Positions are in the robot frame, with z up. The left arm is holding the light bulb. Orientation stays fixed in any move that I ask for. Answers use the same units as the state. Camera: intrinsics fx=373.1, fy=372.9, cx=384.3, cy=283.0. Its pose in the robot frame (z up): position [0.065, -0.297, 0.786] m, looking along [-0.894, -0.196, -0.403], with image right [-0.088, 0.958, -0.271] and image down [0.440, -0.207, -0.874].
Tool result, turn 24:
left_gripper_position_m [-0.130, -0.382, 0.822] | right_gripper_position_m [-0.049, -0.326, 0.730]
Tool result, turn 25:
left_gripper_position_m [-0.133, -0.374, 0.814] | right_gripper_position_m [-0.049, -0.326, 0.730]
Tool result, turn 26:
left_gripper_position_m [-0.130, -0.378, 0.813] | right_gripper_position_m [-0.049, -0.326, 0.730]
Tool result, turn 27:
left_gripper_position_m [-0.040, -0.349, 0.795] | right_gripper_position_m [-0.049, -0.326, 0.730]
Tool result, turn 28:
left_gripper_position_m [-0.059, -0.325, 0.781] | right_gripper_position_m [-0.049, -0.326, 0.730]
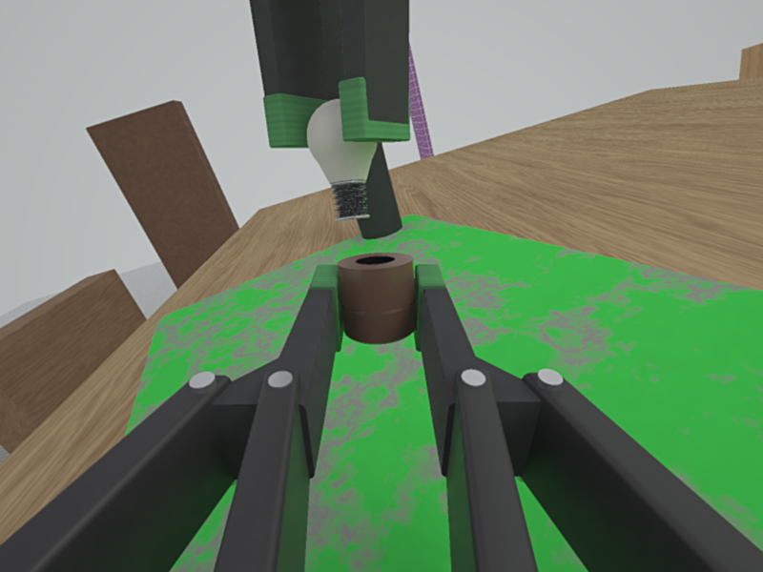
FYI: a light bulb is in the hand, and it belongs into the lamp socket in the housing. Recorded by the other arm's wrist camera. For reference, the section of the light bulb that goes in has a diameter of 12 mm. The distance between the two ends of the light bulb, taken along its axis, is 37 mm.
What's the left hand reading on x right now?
-0.059 m

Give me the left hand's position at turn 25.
[-0.133, -0.374, 0.814]
